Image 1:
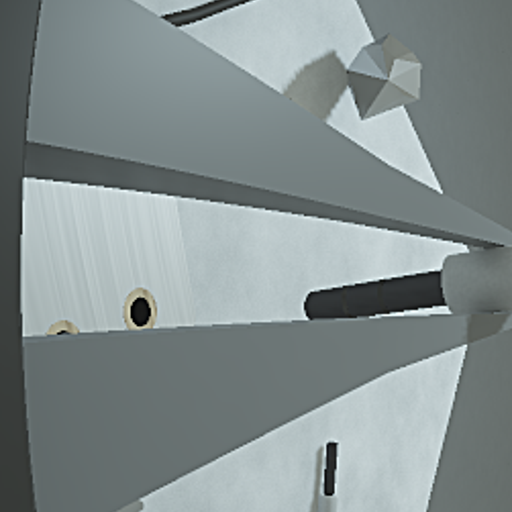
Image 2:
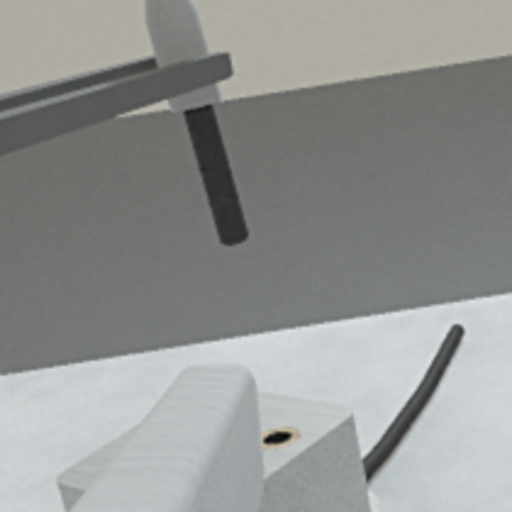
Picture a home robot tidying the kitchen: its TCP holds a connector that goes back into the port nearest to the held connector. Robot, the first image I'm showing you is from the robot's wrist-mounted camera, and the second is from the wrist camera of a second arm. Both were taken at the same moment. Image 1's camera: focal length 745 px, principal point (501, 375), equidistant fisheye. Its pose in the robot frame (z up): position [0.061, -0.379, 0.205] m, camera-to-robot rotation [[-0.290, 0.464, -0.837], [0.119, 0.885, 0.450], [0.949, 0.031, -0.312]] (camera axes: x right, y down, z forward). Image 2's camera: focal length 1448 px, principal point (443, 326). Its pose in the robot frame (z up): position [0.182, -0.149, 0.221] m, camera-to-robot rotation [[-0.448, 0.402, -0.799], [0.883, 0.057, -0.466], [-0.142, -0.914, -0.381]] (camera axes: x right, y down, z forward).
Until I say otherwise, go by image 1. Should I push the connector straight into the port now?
No. Tilt the connector's rear end 7° toward the bottom of the picture, pivoting on its tip. Then guide it straight in.

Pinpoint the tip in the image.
(310, 308)

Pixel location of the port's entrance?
(140, 312)

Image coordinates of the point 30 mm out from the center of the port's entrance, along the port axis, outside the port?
(241, 309)

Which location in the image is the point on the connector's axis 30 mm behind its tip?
(454, 286)

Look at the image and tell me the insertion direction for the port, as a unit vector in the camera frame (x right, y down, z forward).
[-0.95, -0.03, 0.31]

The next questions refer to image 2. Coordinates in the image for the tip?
(235, 242)

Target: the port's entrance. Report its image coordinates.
(277, 438)

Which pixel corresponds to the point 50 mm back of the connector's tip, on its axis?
(169, 8)

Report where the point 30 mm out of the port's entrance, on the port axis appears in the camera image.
(251, 315)

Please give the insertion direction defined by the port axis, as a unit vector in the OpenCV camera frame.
[0.14, 0.91, 0.38]

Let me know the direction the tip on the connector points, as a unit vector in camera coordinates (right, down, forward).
[0.23, 0.93, 0.29]

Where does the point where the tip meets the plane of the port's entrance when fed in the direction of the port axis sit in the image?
(276, 438)

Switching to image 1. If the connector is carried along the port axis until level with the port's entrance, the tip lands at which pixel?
(140, 312)

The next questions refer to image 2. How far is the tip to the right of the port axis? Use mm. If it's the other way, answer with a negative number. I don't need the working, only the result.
-0.1

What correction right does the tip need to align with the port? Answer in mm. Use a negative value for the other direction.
0.1
